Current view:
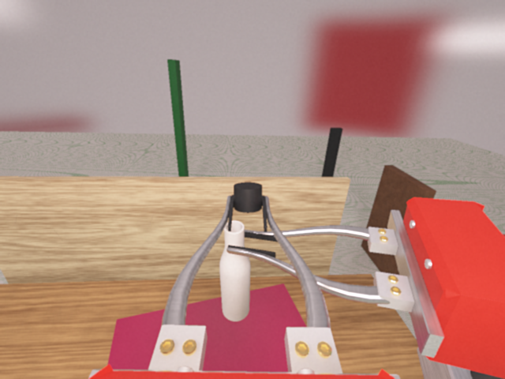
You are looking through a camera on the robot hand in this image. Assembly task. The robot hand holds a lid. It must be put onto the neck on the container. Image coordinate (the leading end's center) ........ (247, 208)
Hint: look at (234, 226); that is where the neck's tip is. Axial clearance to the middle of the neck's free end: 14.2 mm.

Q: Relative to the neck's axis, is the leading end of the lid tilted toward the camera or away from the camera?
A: Toward
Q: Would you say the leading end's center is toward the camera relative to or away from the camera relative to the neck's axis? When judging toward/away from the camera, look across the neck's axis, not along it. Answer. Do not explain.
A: Away
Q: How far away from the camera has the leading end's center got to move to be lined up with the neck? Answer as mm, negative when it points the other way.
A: -4
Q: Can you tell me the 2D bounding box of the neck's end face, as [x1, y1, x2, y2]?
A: [224, 220, 244, 233]
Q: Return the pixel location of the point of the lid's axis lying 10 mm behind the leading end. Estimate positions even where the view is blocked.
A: (247, 194)
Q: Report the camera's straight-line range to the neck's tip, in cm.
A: 18.4 cm
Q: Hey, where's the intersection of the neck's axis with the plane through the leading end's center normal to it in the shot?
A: (233, 211)
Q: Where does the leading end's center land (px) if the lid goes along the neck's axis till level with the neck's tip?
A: (247, 223)
